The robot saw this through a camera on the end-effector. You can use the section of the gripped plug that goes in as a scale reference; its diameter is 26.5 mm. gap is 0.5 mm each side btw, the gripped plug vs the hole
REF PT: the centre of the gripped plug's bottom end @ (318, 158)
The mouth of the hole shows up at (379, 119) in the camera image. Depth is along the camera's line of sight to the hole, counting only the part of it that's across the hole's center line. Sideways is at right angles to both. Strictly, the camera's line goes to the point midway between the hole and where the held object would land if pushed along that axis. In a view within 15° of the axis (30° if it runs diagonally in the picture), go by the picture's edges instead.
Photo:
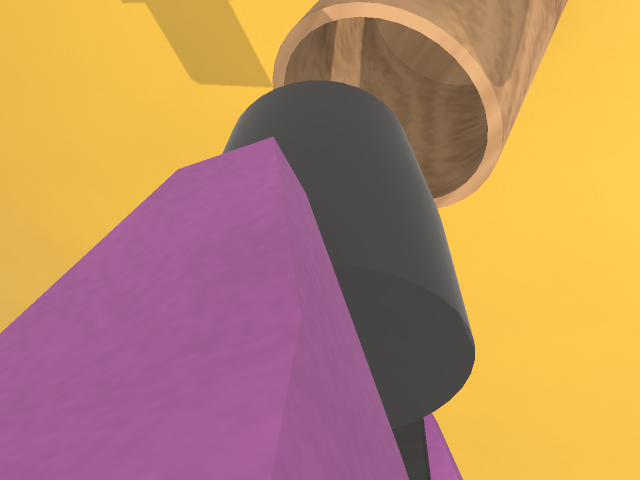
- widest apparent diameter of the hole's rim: 218 px
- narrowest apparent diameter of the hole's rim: 166 px
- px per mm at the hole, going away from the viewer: 6.0
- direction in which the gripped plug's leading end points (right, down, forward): [0.00, -0.72, 0.69]
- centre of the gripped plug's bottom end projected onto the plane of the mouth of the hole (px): (345, 120)

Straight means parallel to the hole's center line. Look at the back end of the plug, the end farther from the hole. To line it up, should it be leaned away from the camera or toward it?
Away

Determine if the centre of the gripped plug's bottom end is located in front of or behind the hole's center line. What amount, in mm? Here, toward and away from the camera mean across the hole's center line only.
behind, 3.5 mm

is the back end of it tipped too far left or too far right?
right

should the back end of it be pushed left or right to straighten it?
left
